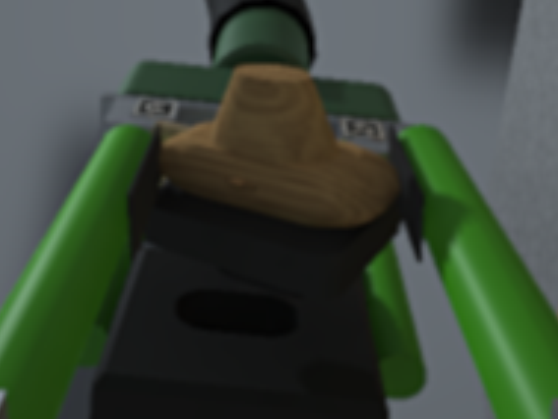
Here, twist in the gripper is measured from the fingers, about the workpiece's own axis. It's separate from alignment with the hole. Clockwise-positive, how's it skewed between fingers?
+30°
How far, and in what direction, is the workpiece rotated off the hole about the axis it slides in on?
30 degrees clockwise
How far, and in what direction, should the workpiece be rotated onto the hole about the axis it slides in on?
30 degrees counterclockwise
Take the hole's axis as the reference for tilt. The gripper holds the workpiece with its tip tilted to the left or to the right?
The tip is tilted to the right.
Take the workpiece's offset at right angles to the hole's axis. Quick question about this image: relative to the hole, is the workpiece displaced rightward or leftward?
It's displaced rightward.
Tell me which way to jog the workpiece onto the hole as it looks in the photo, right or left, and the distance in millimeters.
Left, 7.4 millimeters
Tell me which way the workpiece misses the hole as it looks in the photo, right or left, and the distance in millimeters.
Right, 7.4 millimeters
